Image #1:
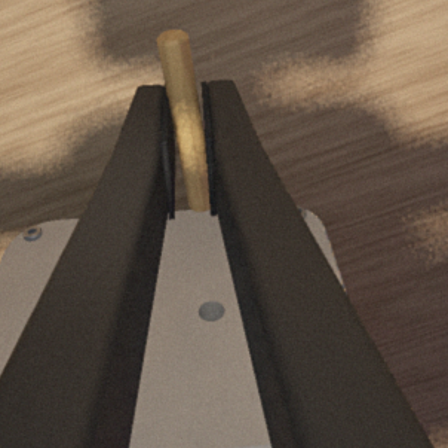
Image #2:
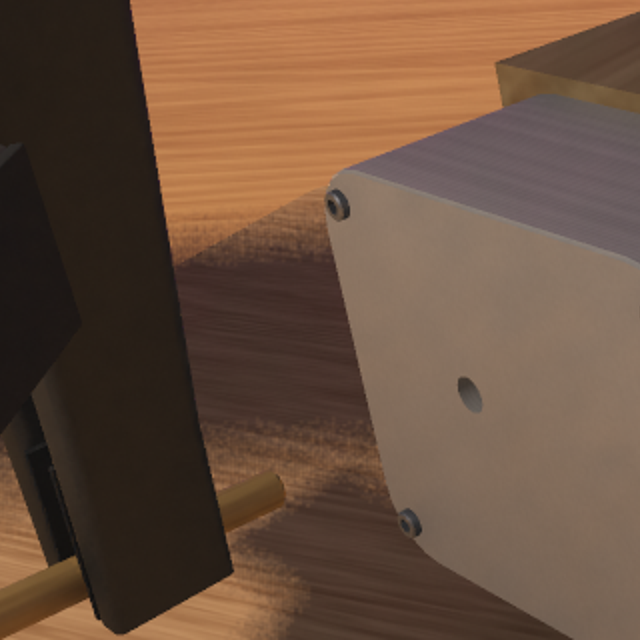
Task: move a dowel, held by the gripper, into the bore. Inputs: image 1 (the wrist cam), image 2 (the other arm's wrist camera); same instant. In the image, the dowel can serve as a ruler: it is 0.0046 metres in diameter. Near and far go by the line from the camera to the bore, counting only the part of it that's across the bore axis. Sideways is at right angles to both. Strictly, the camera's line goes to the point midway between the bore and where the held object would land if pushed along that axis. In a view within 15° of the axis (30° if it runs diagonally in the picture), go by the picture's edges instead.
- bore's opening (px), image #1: (211,311)
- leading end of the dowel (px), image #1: (202,204)
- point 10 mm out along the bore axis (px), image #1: (208,271)
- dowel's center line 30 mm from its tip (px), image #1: (174,50)
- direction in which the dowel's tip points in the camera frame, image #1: [0.11, 0.84, 0.53]
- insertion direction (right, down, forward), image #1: [0.04, 0.90, 0.43]
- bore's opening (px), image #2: (469,394)
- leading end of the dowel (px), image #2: (276,487)
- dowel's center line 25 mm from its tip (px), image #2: (52,590)
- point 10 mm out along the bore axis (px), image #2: (401,431)
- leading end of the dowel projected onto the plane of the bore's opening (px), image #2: (469,385)
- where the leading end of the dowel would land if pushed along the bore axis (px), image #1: (210,317)

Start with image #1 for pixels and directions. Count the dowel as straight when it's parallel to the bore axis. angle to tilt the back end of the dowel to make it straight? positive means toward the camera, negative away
-6°

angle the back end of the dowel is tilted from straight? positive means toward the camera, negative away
+6°

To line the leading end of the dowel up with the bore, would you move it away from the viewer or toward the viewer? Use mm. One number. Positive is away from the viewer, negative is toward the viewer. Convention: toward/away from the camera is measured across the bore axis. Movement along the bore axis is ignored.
+1.5

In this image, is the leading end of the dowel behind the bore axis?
no

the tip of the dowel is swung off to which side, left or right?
right

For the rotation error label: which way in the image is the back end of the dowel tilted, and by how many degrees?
Left, 4°

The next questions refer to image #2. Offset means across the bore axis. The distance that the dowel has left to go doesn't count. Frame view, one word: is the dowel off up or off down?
up

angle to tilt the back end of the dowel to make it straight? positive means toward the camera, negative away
-7°

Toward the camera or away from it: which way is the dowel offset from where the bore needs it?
Toward

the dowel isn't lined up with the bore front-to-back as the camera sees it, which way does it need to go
back, away from the camera
